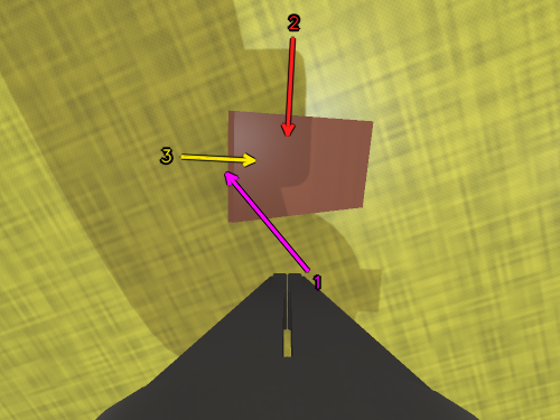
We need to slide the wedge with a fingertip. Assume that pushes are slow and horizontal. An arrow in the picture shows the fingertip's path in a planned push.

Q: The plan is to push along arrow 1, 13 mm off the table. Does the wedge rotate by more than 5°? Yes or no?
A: Yes
